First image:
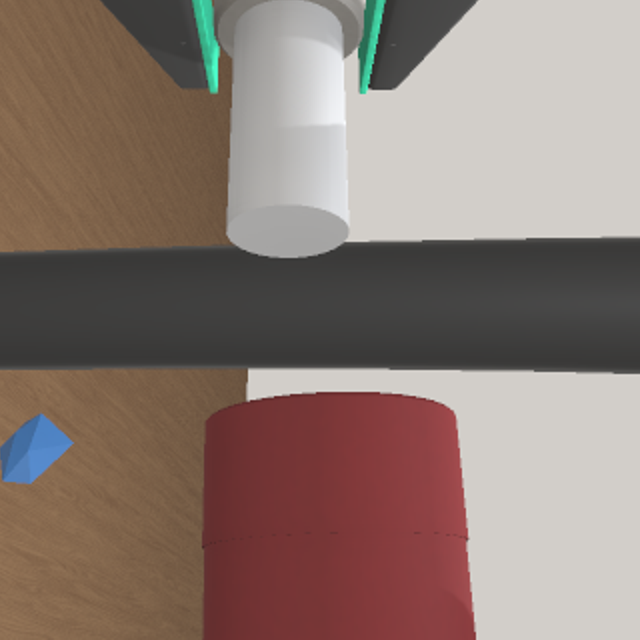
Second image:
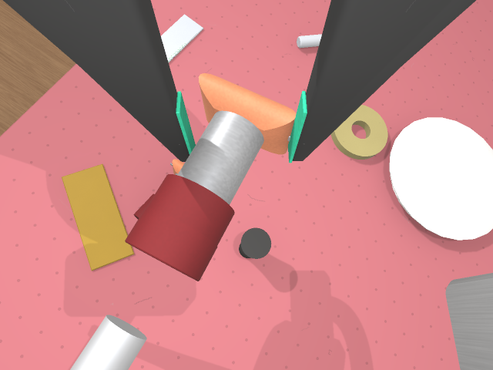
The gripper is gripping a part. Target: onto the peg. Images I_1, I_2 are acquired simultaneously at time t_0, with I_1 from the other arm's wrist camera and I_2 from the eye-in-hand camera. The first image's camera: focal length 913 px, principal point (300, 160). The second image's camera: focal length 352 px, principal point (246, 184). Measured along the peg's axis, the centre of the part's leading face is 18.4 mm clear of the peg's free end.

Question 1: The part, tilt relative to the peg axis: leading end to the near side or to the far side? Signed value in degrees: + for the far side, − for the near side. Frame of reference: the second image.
1

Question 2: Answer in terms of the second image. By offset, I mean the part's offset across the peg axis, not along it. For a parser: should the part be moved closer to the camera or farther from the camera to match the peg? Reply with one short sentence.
It should be moved farther from the camera.

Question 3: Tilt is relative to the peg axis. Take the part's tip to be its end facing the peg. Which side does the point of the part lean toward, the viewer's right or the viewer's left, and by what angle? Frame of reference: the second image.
The viewer's right, 3°

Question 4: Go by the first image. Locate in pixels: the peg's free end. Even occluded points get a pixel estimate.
(287, 232)

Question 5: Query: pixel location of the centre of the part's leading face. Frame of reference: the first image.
(329, 420)

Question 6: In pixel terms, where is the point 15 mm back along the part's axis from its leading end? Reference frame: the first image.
(337, 605)

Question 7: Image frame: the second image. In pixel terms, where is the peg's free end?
(126, 327)

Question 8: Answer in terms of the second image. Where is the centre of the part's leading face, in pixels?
(162, 262)

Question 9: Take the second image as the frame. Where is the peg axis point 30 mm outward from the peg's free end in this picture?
(189, 229)

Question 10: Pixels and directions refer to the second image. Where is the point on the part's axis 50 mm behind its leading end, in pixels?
(246, 116)

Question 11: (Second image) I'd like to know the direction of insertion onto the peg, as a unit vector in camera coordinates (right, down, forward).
[-0.49, 0.81, -0.31]

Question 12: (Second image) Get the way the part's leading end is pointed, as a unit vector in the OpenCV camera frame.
[-0.45, 0.84, -0.30]

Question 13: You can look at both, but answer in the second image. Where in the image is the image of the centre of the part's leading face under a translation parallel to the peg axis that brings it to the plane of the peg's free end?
(120, 326)

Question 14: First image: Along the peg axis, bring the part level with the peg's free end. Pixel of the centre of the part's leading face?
(326, 235)
